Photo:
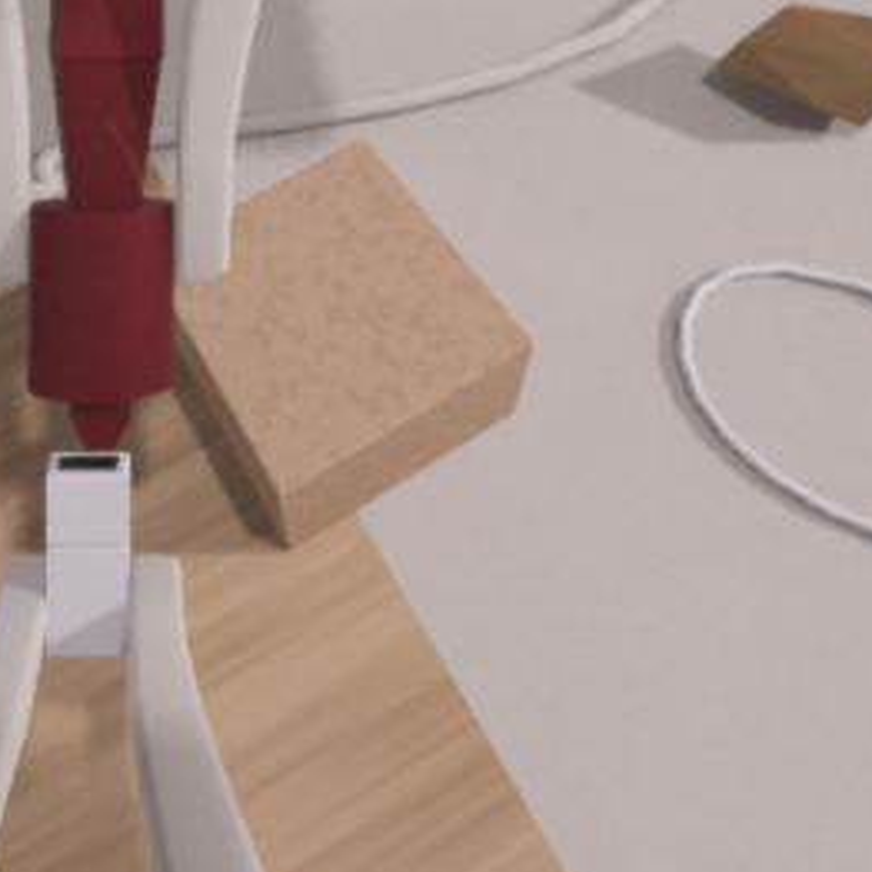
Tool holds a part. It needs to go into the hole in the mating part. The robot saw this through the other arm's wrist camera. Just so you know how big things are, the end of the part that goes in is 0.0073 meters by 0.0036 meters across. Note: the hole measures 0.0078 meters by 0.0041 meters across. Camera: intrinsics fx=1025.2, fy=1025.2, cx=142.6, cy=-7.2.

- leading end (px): (99, 448)
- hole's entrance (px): (88, 462)
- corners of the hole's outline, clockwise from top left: (59, 455), (119, 455), (118, 470), (56, 470)
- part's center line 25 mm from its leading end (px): (102, 245)
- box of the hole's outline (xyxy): [56, 455, 119, 470]
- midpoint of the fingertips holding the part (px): (102, 276)
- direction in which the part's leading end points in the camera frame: [-0.01, 1.00, -0.05]
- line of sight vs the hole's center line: 64°
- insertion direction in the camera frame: [0.00, 1.00, 0.03]
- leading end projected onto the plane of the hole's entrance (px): (99, 478)
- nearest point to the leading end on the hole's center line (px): (88, 433)
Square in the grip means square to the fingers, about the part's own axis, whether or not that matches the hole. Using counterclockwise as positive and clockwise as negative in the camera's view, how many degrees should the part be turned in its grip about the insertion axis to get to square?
-13°
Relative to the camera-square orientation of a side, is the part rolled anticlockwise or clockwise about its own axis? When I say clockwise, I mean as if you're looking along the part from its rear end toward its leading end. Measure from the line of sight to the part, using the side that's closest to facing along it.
anticlockwise
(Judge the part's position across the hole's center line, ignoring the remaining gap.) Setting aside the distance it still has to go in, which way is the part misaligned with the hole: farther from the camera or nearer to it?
Nearer
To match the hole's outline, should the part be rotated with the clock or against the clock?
with
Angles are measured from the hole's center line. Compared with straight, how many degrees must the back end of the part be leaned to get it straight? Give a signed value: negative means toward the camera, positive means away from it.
-4°
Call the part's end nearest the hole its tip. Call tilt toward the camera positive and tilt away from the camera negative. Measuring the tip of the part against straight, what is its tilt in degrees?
+4°
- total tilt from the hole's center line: 4°
